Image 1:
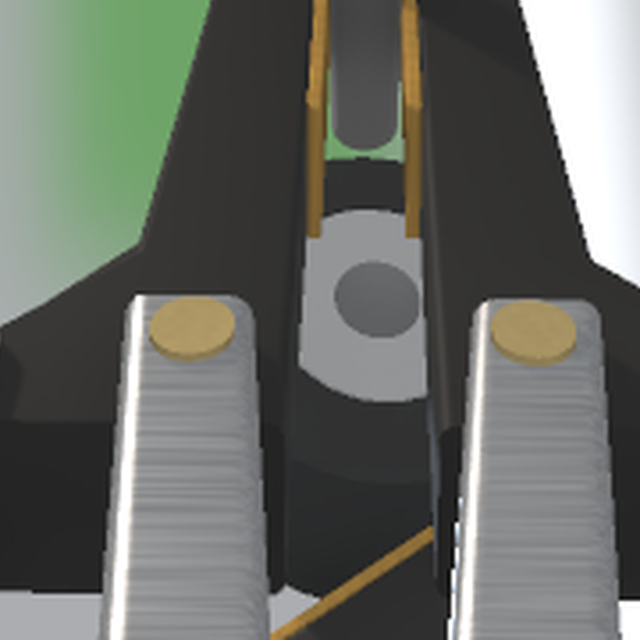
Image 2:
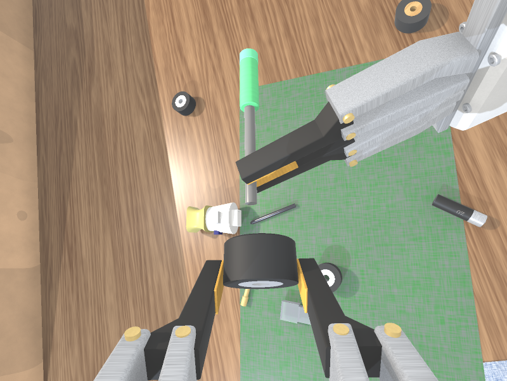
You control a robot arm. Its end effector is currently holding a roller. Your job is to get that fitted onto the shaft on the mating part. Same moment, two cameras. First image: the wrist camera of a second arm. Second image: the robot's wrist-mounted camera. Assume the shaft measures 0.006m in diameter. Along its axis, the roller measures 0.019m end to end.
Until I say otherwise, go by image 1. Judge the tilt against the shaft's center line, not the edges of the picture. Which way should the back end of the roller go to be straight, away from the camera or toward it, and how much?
Away from the camera, 2.0 degrees.

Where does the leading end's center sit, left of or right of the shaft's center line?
Right

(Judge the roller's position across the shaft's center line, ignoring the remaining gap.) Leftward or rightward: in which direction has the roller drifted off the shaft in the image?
Rightward

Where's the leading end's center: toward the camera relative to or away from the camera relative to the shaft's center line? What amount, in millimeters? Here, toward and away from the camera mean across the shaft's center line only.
Toward, 3.5 mm

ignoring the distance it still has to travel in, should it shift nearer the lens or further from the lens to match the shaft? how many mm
further from the lens, 3.5 mm

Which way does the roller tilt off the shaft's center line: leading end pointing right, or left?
Right

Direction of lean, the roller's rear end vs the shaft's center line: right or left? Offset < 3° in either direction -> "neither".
Left
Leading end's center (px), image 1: [377, 299]
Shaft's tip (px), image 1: [364, 123]
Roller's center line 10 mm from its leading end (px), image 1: [365, 366]
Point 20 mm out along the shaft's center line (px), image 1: [363, 264]
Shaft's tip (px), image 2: [251, 203]
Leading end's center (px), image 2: [259, 243]
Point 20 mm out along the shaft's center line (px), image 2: [251, 243]
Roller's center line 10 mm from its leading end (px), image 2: [260, 263]
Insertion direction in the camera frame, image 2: [-0.02, -0.95, 0.32]
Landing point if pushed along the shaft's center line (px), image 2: [258, 203]
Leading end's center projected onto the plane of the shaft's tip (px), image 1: [380, 156]
